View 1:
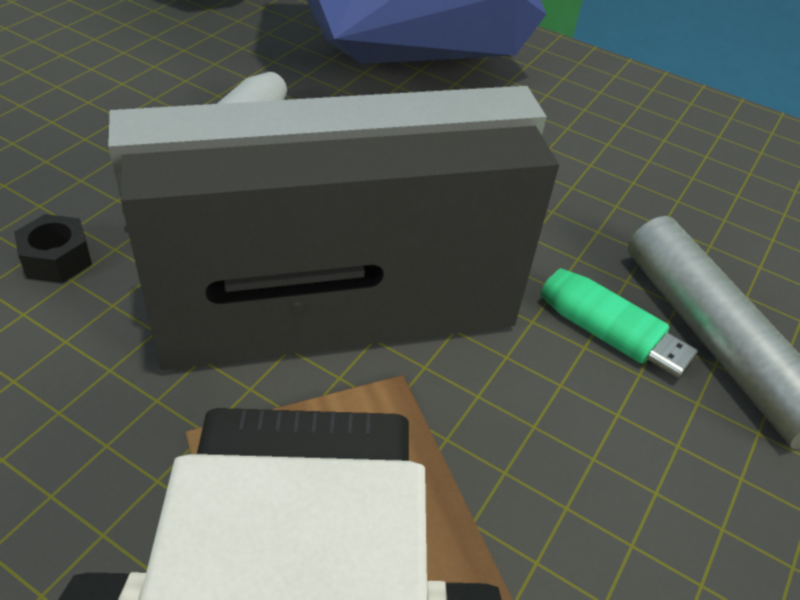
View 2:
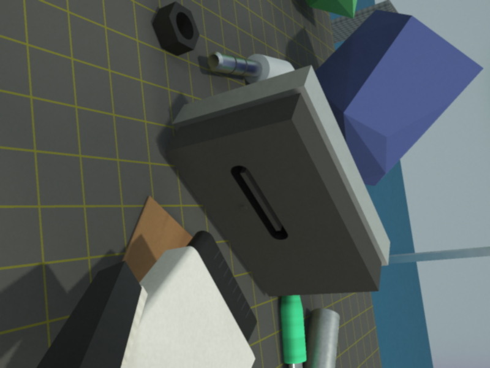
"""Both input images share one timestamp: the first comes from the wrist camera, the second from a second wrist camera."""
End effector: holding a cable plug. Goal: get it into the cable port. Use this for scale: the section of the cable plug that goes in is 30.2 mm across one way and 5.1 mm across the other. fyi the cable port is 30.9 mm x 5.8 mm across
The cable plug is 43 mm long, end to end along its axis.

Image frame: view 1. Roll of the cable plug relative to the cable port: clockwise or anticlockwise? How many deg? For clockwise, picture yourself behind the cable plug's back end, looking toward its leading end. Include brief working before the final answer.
Across its leading end, its midline runs from [207, 416] to [407, 423]
Matched to the cable port, that would run from [206, 414] to [407, 425]
So it's rolled about 2° anticlockwise
=> anticlockwise, 2 deg
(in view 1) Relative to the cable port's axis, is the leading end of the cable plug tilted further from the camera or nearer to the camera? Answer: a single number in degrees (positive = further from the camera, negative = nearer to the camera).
3
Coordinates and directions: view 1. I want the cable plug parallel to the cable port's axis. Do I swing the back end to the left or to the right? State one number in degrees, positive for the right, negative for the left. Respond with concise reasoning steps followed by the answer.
Leading end at [307, 420]
20 mm back along its center line: [293, 544]
If it were straight, that would be at [330, 543]
The difference has a component of 36.0 px to the left
At about 7.71 px/mm, that's 36.0 / 7.71 = 4.7 mm
Its back end leans asin(4.7 / 20) = 14° that way, so its leading end points to the right
=> 14
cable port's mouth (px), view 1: [296, 284]
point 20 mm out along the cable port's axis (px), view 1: [314, 374]
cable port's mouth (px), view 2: [260, 205]
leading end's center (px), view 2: [227, 279]
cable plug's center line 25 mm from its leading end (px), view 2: [181, 358]
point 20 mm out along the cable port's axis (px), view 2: [241, 259]
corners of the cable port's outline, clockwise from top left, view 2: [227, 168], [245, 164], [290, 238], [274, 240]
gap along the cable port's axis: 28.3 mm
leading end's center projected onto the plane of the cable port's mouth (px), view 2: [256, 199]
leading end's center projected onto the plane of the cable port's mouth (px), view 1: [283, 286]
